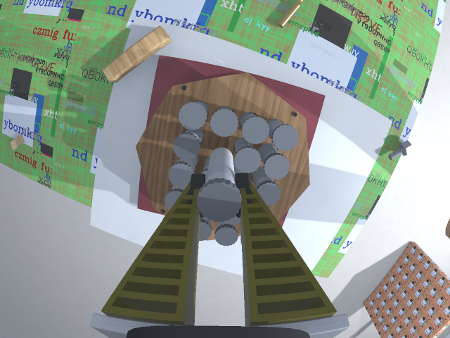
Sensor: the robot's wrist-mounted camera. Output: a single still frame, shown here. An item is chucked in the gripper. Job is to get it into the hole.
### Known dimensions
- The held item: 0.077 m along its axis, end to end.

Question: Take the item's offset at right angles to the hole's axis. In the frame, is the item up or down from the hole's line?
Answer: It's down from the line in the frame.
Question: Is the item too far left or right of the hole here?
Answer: right
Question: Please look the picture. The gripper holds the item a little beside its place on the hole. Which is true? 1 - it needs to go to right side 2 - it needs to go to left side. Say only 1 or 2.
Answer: 2
